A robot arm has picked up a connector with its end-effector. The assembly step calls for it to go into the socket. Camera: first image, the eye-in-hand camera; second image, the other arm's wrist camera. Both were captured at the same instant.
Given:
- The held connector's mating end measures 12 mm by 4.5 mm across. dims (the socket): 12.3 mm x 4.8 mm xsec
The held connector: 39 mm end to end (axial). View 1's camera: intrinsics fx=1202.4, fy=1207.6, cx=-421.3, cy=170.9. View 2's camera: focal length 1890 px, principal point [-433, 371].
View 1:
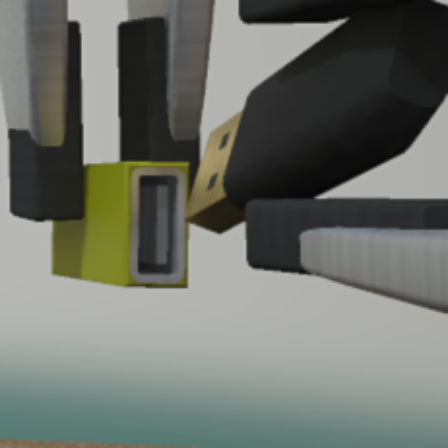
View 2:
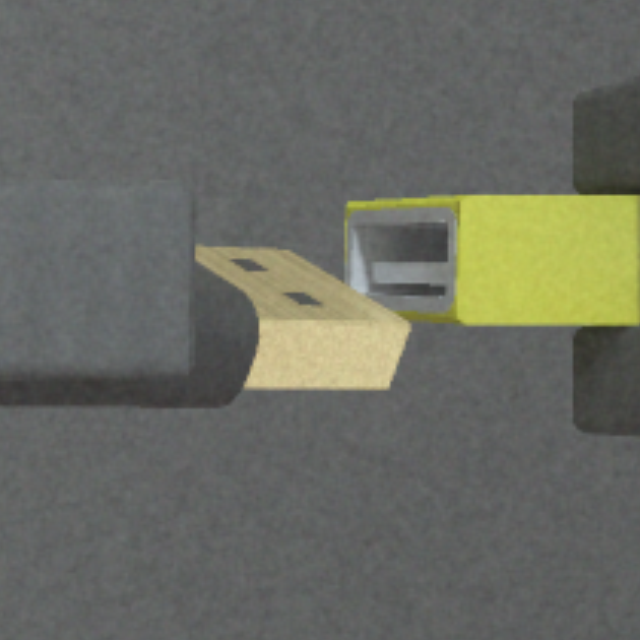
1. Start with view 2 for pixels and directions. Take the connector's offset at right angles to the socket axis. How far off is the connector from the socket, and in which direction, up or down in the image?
3.7 mm down
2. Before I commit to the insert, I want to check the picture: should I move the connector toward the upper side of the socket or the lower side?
Move it toward the upper side in the picture.
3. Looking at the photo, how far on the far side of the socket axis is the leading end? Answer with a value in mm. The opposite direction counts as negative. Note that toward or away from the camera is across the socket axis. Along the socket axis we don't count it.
-5.1
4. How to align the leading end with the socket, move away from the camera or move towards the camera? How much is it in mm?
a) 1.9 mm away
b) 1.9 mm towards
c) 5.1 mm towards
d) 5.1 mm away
d
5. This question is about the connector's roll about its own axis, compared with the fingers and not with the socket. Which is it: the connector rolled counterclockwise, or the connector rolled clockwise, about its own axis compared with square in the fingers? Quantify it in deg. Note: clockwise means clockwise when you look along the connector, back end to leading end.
Clockwise, 24 degrees
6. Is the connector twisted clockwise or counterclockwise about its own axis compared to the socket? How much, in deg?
Clockwise, 22 degrees
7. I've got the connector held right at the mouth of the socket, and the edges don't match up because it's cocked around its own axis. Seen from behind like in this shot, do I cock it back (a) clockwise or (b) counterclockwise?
b
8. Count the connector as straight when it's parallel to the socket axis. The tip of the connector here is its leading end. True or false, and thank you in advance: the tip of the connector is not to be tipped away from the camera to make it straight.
True
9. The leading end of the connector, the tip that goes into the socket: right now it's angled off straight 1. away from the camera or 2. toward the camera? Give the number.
1
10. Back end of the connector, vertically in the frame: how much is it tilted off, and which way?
2°, up
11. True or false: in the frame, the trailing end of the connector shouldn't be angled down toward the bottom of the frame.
False
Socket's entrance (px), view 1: [157, 225]
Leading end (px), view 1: [214, 183]
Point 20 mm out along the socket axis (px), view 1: [245, 229]
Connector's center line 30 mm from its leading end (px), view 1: [363, 91]
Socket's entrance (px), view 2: [397, 259]
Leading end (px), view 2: [337, 317]
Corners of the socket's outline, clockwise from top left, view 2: [353, 224], [449, 221], [446, 298], [351, 294]
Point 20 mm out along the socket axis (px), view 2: [100, 259]
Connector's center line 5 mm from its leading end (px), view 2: [273, 315]
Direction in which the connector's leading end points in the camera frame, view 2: [0.94, 0.01, 0.35]
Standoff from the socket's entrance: 6.6 mm
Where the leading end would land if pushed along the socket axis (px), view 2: [438, 317]
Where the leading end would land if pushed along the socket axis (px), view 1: [187, 183]
